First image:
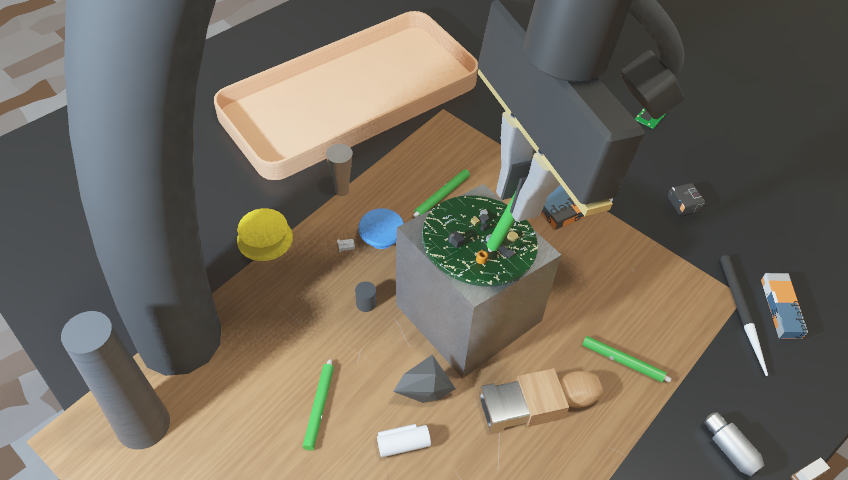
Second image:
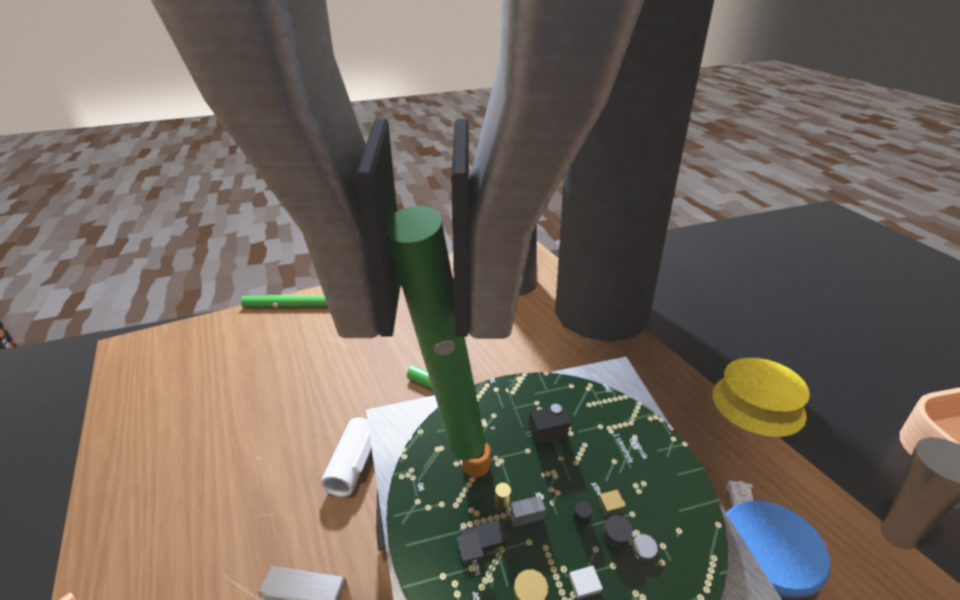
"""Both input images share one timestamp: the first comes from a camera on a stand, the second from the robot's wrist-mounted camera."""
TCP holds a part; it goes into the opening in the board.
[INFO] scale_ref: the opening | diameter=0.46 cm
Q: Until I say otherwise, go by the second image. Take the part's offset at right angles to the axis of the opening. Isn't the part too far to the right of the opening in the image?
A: No
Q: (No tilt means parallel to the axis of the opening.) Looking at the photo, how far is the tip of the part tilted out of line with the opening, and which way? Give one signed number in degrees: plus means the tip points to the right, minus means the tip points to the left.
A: 7.0°
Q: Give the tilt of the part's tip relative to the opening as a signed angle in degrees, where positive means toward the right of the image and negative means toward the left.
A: +7.0°
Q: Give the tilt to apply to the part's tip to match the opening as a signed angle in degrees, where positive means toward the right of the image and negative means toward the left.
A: -7.0°
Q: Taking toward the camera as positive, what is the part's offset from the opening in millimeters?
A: 4.1 mm
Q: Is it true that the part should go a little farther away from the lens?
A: Yes
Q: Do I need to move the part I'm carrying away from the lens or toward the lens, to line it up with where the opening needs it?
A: I need to move it away from the lens.
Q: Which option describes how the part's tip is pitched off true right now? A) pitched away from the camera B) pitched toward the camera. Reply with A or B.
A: A
